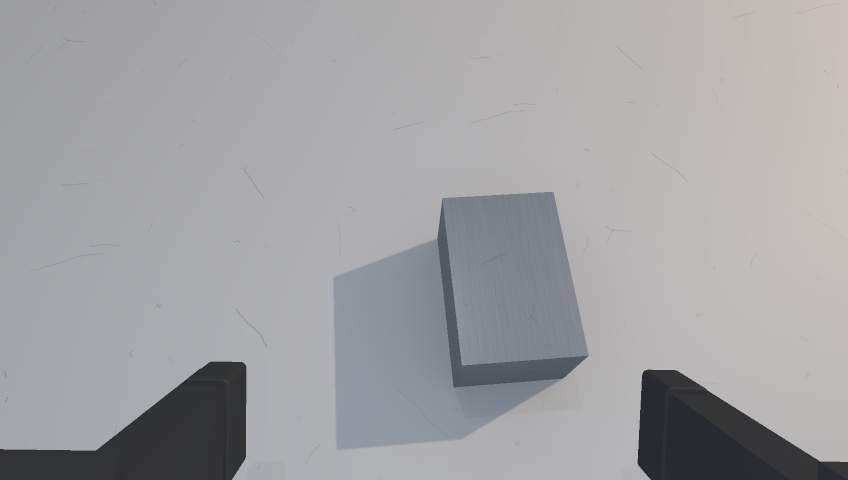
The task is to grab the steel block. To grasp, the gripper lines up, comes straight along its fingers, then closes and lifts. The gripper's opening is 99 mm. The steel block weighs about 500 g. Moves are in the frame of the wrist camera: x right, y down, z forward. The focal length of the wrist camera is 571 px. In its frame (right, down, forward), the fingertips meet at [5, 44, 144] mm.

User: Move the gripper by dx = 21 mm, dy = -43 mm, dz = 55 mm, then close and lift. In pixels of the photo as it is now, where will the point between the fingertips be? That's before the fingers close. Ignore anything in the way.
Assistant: [499, 242]

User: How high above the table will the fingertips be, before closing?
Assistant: 17 mm

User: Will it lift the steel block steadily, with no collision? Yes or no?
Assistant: Yes
